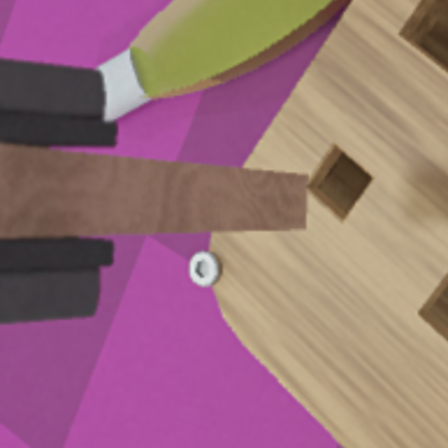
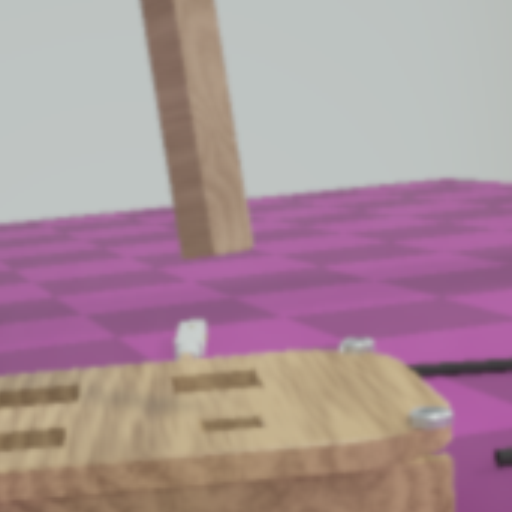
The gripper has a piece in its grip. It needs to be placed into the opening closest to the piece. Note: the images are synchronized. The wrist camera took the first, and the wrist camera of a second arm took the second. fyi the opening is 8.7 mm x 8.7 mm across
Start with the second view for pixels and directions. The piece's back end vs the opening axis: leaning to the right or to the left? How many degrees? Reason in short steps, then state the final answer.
Tip at (217, 254)
30 mm back along its center line: (184, 49)
If it were straight, that would be at (202, 46)
The difference has a component of 18.2 px to the left
At about 6.95 px/mm, that's 18.2 / 6.95 = 2.6 mm
Its back end leans asin(2.6 / 30) = 5° that way, so its tip points to the right
So: Left, 5°
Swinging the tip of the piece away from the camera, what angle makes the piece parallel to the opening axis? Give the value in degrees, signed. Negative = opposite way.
5
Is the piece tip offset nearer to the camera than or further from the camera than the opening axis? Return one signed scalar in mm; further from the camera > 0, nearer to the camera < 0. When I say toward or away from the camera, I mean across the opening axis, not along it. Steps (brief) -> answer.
The second view: tip at (217, 254), opening at (231, 422)
The first view: tip at (282, 201), opening at (338, 182)
Let g be the gap along the axis, d the offset away from the second view's camera, and s the offset to the right in the second view
s ≈ -0.2 mm
In the second view it looks 24.7 mm out along the axis: 0.97 g + 0.23 d = 24.7
In the first view it looks 7.6 mm out along the axis: 0.46 g - 0.69 d + 0.56 s = 7.6
Solving: g = 24.3 mm, d = 5.0 mm
So: 5.0
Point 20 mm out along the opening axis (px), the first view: (274, 179)
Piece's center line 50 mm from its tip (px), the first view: (80, 193)
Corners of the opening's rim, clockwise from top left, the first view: (334, 144), (372, 177), (342, 220), (304, 187)
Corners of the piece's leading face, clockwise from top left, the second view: (181, 260), (220, 253), (254, 248), (214, 256)
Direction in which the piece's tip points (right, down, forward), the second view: [0.16, 0.98, 0.09]
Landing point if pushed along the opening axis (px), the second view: (229, 414)
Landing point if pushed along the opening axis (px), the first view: (359, 202)
